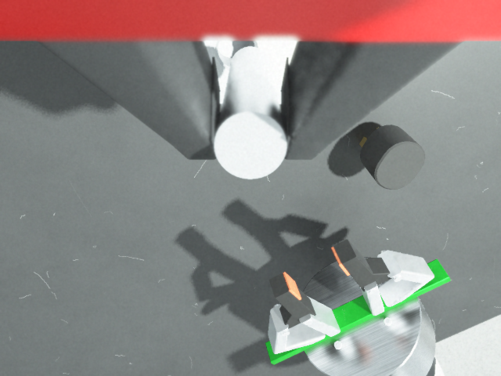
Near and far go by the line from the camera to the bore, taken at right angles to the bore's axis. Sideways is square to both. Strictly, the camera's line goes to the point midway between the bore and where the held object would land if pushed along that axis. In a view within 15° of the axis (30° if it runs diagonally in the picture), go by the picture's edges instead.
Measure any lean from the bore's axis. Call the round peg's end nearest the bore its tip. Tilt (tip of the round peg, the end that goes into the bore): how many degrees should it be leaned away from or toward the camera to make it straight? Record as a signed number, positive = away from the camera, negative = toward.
-7°
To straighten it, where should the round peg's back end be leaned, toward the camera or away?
It should be leaned away from the camera.
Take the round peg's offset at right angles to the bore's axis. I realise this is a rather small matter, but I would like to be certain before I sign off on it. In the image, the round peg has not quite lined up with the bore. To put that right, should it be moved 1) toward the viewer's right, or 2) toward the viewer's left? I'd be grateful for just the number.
2
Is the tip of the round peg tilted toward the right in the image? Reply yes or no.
yes
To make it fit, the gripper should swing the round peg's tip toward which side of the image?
Left
